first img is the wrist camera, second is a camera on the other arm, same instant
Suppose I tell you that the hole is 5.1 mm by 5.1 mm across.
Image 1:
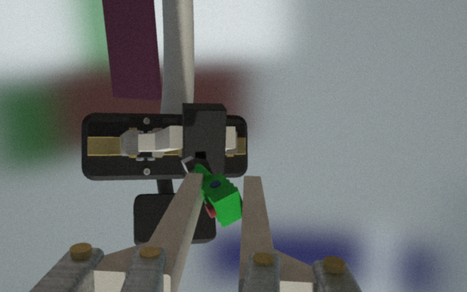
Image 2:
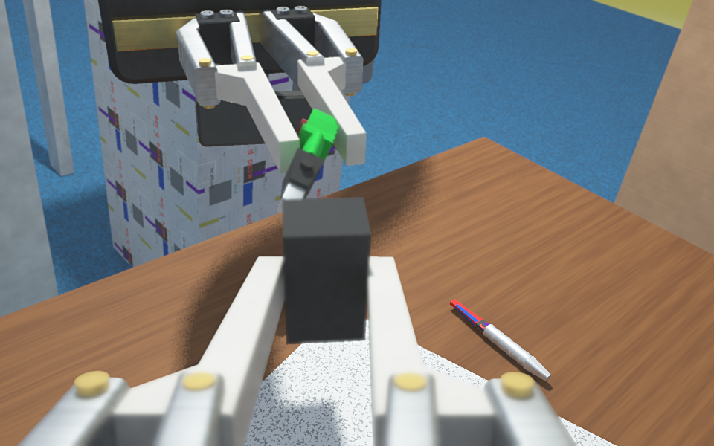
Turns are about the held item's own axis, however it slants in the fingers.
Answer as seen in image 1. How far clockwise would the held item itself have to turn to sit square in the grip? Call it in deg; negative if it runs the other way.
21.9
